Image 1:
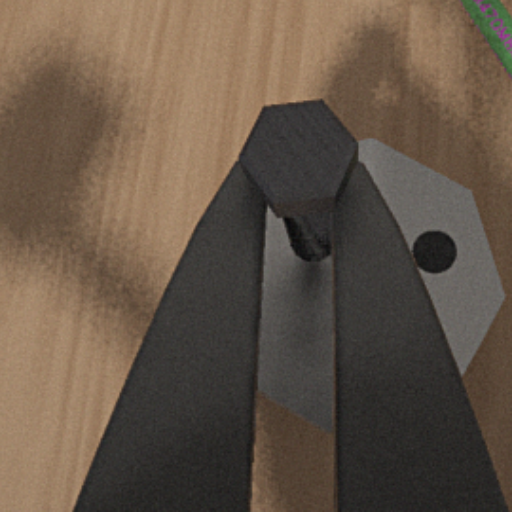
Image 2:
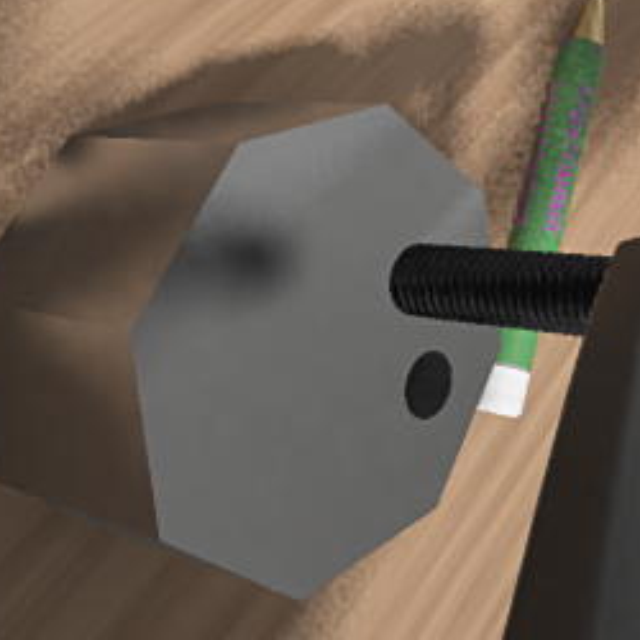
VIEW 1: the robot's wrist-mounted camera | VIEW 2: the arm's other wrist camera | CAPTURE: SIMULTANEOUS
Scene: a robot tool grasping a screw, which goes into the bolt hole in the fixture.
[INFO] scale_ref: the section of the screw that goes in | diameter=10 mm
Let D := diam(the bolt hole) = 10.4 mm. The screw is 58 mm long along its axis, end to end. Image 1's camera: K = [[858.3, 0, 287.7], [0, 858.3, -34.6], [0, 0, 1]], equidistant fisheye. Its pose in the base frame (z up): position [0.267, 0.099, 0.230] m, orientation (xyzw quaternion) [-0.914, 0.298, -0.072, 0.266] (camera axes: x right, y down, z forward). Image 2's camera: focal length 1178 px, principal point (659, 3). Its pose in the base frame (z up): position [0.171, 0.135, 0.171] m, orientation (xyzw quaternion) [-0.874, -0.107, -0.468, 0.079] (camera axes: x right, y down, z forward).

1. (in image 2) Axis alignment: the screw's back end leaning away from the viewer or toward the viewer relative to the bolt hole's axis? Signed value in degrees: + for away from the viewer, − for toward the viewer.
-2
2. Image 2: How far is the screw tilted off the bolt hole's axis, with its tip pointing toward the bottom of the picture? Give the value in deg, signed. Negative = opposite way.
+1
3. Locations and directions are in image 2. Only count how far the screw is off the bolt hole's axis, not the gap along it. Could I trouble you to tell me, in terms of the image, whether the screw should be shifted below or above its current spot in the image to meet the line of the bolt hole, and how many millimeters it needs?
Below, 14.2 mm
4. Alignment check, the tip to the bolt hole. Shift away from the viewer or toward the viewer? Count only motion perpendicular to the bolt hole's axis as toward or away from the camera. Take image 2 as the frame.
away
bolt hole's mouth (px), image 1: (434, 251)
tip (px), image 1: (313, 240)
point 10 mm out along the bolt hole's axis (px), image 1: (440, 241)
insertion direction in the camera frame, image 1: [0.03, 0.53, 0.85]
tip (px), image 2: (414, 279)
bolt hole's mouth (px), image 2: (429, 384)
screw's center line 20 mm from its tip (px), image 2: (524, 289)
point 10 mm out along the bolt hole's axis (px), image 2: (477, 394)
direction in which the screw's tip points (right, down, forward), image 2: [-0.82, 0.07, 0.57]
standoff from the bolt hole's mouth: 15.3 mm
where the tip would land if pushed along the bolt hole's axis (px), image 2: (337, 269)
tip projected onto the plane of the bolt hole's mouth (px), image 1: (313, 256)
